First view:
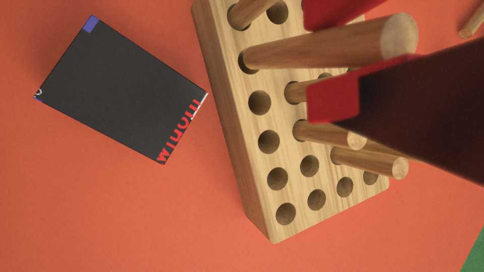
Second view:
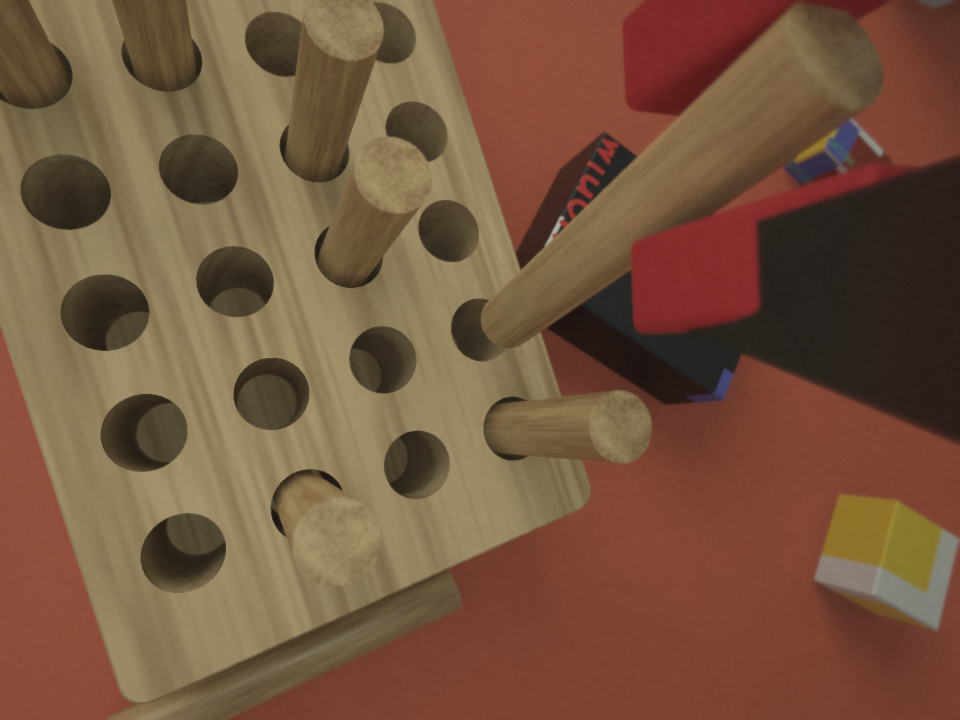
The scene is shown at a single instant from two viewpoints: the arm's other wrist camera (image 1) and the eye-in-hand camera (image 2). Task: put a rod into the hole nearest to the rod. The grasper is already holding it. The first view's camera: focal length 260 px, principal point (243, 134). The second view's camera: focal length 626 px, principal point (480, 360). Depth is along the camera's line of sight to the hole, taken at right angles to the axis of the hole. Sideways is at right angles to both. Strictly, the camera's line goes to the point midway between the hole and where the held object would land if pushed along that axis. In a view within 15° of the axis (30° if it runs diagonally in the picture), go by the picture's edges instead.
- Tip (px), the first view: (253, 57)
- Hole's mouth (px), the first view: (250, 61)
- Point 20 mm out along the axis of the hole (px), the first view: (269, 52)
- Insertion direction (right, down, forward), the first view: [-0.36, -0.09, 0.93]
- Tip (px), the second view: (506, 321)
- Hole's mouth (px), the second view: (481, 329)
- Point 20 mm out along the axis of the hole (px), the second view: (525, 310)
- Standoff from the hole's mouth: 8.1 mm
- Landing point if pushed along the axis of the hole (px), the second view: (490, 329)
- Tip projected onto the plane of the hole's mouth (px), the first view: (246, 61)
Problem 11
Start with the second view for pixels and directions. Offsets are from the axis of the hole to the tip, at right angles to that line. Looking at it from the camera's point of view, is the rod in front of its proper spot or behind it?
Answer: behind
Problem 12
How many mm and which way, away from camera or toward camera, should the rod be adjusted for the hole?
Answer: 1.7 mm toward the camera.
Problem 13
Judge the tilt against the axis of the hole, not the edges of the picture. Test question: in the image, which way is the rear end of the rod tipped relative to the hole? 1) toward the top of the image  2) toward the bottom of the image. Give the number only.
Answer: 1
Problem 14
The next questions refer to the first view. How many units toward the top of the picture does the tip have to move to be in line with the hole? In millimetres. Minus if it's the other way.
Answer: -0.7
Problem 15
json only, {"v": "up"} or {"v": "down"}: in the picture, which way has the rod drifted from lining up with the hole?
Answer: {"v": "up"}
